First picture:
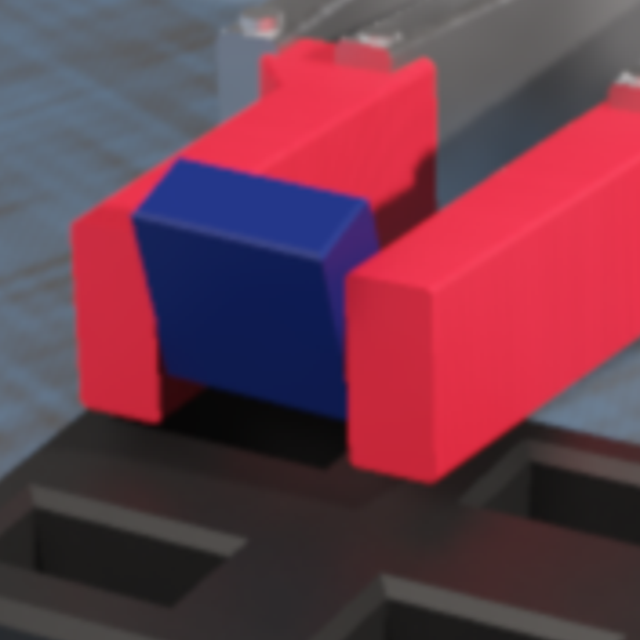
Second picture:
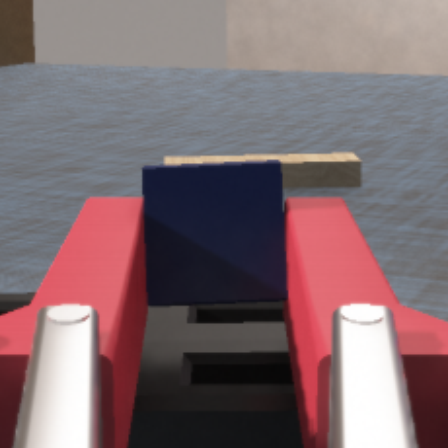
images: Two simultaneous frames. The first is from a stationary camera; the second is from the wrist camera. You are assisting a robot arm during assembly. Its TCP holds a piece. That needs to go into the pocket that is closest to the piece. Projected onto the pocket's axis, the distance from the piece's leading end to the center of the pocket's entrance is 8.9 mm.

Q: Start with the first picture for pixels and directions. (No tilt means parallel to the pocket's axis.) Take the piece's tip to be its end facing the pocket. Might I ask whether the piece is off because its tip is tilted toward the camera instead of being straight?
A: No

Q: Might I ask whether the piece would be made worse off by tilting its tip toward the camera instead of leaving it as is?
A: No

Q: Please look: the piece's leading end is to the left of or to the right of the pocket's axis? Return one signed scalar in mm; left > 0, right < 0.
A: -3.4

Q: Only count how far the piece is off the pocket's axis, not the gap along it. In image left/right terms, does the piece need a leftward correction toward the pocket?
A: Yes

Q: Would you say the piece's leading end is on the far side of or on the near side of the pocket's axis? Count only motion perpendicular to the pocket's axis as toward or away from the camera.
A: Near side

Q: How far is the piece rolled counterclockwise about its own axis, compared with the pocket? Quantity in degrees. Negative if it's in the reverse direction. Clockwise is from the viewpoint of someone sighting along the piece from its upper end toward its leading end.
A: 0.6

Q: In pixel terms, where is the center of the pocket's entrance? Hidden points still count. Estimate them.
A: (252, 413)

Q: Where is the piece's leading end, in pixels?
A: (283, 370)

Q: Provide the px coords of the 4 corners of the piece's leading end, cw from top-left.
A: (216, 321), (394, 365), (353, 421), (174, 375)

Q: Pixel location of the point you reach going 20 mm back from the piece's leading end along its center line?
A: (250, 214)

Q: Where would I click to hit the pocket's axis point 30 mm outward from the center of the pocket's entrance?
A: (230, 145)

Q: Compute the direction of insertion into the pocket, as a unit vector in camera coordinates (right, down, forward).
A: [0.09, 0.87, 0.48]

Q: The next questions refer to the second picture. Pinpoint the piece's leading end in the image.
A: (217, 302)

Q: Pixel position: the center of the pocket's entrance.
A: (265, 367)

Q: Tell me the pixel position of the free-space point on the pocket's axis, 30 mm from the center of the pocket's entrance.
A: (264, 173)

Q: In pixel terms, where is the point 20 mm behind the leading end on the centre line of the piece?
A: (212, 173)

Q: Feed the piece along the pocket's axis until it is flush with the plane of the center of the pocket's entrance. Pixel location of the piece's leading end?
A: (218, 357)

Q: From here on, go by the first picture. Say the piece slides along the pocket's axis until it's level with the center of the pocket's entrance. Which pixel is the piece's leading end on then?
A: (289, 448)
